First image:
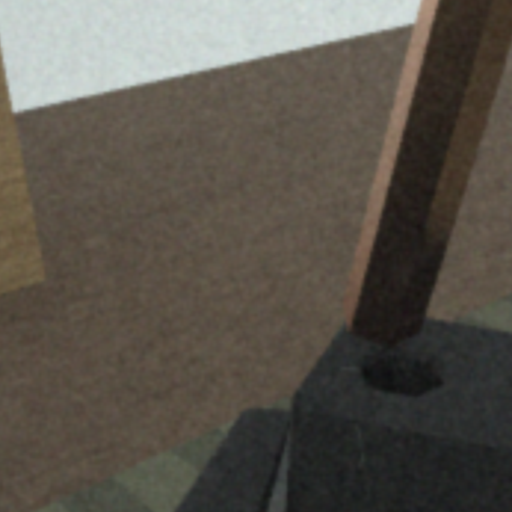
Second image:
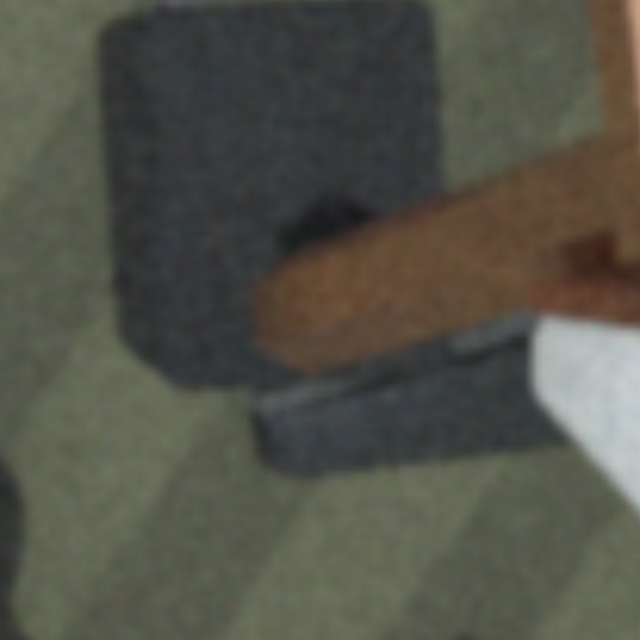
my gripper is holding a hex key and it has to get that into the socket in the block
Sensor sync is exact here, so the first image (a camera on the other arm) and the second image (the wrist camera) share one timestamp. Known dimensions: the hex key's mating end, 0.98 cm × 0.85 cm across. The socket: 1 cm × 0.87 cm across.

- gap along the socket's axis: 3.5 mm
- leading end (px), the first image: (380, 321)
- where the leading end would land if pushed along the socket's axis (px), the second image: (289, 311)
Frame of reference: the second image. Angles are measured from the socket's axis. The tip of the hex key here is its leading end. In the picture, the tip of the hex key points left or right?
left
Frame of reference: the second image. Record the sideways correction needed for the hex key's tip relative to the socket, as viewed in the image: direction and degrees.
Right, 13°
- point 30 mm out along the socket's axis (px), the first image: (424, 122)
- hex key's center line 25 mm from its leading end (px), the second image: (436, 266)
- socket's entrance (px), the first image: (402, 371)
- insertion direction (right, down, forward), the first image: [-0.11, 0.94, 0.32]
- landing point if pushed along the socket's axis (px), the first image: (378, 347)
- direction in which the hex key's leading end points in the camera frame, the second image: [-0.35, 0.20, 0.91]
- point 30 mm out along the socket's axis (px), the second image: (424, 286)
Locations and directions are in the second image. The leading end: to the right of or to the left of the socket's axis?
left
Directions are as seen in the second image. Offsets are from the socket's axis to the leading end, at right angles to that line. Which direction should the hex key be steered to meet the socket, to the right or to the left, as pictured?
It should be steered to the right.
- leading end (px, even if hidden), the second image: (297, 315)
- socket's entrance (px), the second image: (335, 257)
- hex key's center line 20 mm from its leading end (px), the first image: (418, 190)
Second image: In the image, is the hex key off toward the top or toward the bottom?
Bottom
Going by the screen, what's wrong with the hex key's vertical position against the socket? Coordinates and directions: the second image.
It's low
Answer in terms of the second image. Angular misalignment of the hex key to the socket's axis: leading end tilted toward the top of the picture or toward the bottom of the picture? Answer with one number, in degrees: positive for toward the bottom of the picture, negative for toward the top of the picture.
13
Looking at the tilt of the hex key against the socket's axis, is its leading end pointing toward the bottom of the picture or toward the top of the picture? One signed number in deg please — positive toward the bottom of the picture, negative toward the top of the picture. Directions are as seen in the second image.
13
